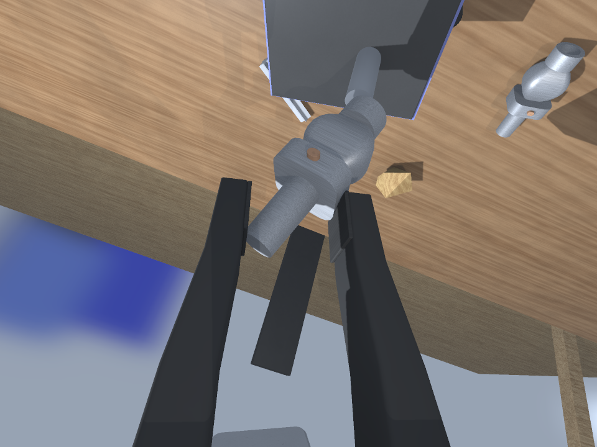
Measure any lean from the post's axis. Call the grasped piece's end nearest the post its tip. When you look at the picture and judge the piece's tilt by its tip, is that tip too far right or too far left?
The tip is too far right.

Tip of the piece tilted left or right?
Right

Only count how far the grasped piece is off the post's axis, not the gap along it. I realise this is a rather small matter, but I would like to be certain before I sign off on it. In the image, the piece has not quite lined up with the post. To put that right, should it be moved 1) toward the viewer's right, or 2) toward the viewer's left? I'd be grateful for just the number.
2

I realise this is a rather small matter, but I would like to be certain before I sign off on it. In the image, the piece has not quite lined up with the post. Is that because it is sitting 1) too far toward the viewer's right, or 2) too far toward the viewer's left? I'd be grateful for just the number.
1

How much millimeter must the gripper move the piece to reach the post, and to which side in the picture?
5.6 mm to the left
